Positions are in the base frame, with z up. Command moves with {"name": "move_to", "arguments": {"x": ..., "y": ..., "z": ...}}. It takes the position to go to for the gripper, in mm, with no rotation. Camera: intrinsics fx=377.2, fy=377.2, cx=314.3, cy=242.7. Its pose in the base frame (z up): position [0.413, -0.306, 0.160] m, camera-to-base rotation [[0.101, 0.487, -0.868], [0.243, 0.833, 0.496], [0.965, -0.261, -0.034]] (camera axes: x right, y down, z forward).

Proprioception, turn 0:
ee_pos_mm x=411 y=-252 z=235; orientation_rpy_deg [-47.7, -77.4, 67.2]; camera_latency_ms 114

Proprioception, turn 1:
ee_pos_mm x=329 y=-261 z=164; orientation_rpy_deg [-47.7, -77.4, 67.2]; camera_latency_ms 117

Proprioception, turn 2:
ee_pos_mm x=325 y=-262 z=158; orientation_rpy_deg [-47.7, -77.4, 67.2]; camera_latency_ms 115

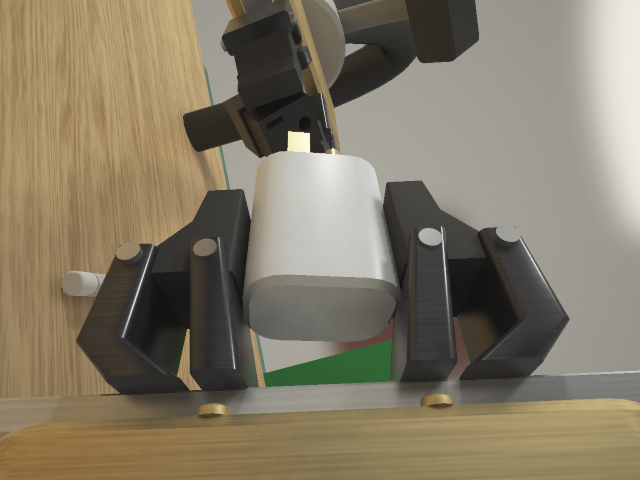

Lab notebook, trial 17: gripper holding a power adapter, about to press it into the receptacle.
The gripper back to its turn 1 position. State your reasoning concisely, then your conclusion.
Now at x=325 y=-262 z=158
Move by x=4 y=1 z=6
x: 325 + 4 = 329
y: -262 + 1 = -261
z: 158 + 6 = 164
Final answer: {"name": "move_to", "arguments": {"x": 329, "y": -261, "z": 164}}
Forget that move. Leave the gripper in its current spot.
{"name": "move_to", "arguments": {"x": 325, "y": -262, "z": 158}}
